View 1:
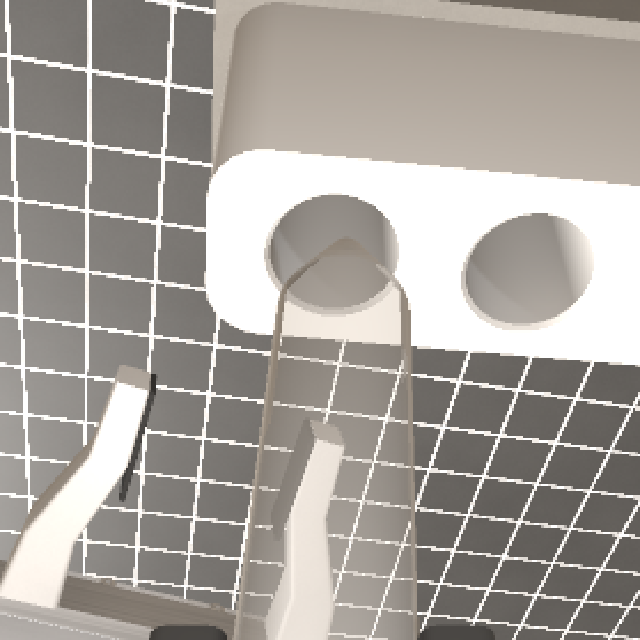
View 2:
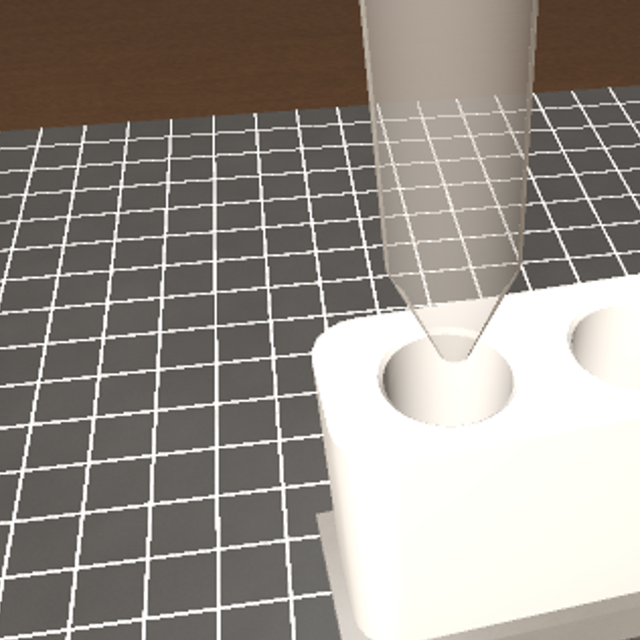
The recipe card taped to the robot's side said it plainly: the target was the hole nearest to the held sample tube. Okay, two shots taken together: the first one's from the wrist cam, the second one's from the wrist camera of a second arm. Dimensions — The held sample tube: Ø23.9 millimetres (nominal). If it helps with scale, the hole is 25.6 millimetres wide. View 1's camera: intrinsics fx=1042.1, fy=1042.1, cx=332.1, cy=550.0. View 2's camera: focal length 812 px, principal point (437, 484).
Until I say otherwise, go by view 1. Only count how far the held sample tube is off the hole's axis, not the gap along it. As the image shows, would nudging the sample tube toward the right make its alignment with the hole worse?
Yes

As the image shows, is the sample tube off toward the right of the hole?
Yes

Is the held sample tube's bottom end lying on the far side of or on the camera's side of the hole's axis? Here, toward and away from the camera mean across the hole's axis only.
camera's side

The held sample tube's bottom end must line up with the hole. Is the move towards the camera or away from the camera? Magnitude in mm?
2.8 mm away

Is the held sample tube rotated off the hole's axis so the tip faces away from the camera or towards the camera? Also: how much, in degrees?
1 degree away

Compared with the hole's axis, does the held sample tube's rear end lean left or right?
left
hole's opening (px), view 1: (334, 256)
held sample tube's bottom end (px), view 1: (346, 251)
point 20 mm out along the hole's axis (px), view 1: (334, 317)
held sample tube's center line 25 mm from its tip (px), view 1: (342, 326)
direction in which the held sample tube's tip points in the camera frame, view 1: [0.04, -0.72, 0.69]
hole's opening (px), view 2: (448, 374)
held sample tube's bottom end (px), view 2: (454, 352)
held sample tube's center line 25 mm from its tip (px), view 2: (452, 241)
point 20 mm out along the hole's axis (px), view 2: (451, 291)
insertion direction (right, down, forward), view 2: [-0.01, 0.62, 0.78]
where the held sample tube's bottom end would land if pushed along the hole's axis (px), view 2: (454, 362)
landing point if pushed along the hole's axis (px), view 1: (346, 244)

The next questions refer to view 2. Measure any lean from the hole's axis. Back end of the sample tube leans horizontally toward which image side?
Left
